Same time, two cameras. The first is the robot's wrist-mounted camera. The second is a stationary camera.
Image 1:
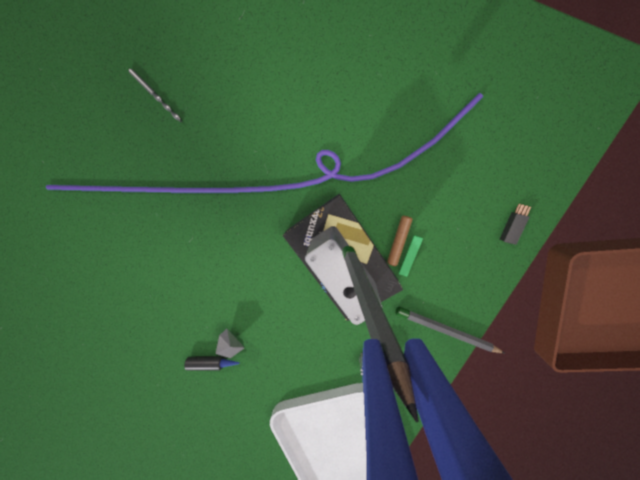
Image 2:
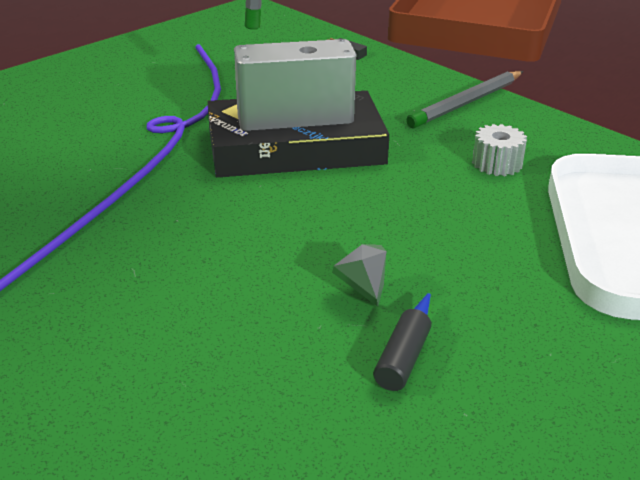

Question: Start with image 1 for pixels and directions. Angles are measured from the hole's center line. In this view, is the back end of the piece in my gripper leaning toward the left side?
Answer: No

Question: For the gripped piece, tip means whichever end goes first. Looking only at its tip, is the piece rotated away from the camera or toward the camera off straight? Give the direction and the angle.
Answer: Toward the camera, 3°

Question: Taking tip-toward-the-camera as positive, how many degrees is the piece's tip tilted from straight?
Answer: 3 degrees

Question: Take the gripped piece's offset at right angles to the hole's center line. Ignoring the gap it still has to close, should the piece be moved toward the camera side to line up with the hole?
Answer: No

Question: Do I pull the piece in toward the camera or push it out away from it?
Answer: Push it out away from the camera, 36.8 mm.
